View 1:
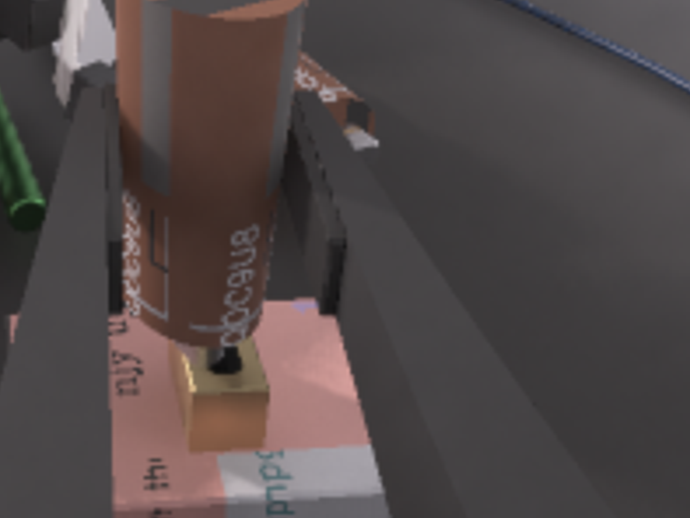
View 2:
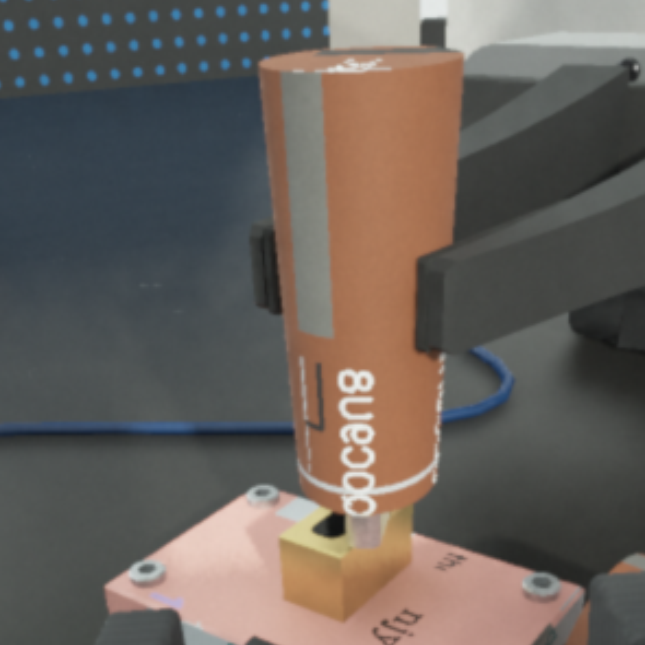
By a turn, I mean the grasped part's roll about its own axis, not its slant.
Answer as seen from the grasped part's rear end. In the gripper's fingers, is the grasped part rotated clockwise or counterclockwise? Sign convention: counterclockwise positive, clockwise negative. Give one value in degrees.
29
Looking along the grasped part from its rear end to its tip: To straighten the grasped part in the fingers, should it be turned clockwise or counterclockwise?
Clockwise
